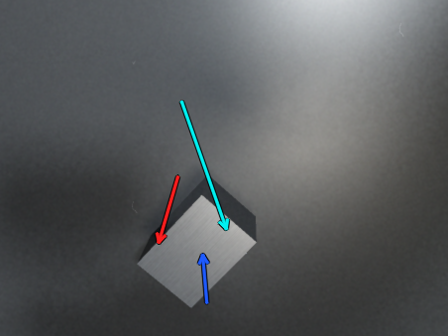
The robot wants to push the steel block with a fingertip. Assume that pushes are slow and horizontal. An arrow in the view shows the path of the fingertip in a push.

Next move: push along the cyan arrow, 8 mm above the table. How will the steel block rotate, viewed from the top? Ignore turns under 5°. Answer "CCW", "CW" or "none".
CW
